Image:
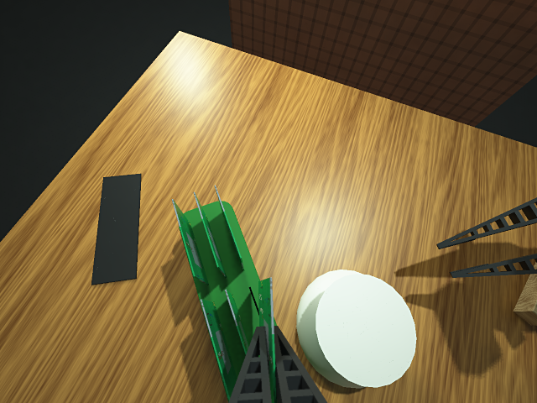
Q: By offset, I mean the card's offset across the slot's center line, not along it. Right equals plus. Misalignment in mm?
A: -2.3 mm

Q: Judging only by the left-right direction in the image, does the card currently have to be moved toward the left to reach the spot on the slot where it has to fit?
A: No

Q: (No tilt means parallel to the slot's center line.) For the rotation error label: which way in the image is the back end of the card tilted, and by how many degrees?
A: Right, 2.0°

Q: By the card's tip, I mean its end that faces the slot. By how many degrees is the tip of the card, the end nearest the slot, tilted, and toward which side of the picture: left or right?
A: 2.0° to the left

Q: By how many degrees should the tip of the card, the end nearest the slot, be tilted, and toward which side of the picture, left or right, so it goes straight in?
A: 2.0° to the right

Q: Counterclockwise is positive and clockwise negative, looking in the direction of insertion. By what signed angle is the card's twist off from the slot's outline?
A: -19.6°

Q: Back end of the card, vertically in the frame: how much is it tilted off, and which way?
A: 4.9°, down
